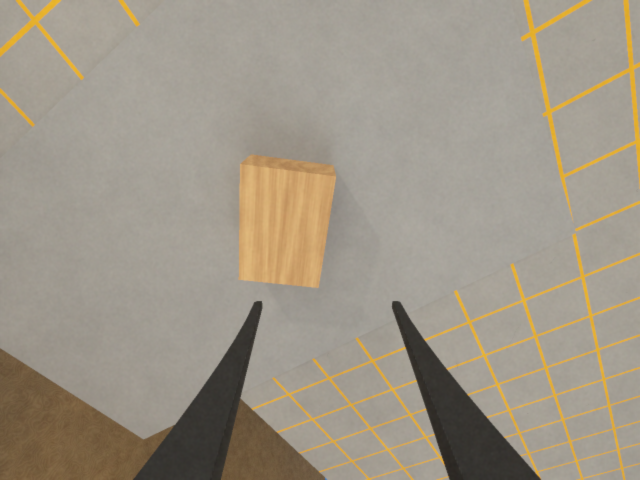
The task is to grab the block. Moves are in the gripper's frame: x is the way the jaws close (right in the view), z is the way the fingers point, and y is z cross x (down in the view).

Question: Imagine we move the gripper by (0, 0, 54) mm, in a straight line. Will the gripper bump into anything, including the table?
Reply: Yes.

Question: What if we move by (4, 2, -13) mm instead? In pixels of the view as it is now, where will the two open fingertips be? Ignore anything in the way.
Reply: (266, 321) and (404, 321)

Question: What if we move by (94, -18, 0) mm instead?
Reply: (429, 277) and (564, 277)
